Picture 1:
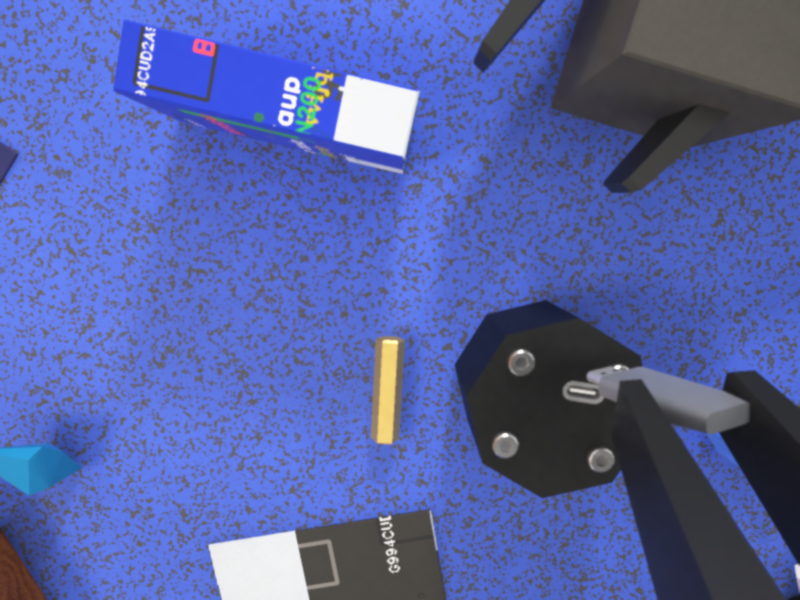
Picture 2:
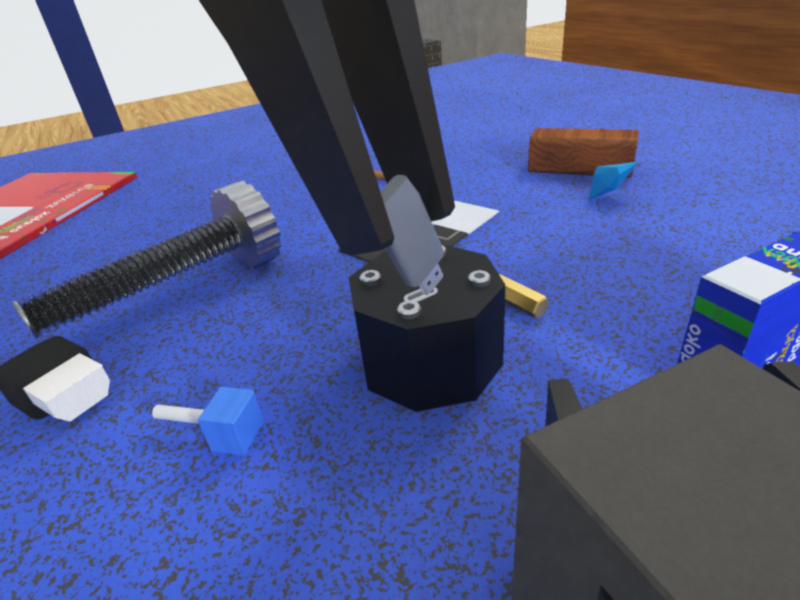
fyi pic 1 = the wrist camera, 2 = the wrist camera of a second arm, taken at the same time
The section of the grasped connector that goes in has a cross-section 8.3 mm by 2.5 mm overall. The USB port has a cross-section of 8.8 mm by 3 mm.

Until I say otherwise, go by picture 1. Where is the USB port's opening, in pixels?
[583, 392]
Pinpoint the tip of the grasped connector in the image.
[599, 373]
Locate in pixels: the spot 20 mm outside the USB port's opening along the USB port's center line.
[614, 420]
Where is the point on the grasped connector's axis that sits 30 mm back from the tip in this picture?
[709, 411]
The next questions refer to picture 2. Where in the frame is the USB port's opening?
[420, 294]
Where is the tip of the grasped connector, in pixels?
[433, 284]
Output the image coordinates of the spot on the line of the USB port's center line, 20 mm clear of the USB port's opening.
[415, 233]
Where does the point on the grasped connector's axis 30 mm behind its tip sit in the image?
[394, 205]
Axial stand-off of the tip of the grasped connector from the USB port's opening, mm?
7 mm
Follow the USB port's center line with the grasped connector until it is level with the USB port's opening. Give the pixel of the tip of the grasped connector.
[434, 305]
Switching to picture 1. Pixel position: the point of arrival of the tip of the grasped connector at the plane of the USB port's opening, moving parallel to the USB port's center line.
[589, 366]
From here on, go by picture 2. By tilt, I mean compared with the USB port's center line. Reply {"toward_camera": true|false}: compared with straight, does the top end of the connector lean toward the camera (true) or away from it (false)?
{"toward_camera": true}
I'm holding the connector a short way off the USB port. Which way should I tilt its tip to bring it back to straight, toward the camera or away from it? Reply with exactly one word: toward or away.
toward
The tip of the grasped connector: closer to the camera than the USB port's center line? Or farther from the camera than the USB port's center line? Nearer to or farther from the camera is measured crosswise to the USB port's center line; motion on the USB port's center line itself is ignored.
Closer
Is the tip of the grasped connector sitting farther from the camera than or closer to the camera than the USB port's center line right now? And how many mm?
Closer, 6 mm
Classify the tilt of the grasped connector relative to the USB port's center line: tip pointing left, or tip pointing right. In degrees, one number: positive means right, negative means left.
15.7
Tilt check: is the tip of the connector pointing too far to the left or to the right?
right
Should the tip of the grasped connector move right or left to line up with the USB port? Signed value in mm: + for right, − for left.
-4
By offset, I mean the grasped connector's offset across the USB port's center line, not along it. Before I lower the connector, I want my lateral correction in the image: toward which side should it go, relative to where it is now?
The left.
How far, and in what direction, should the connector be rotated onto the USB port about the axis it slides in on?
14.6 degrees clockwise
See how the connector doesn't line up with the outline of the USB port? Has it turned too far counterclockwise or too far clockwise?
counterclockwise
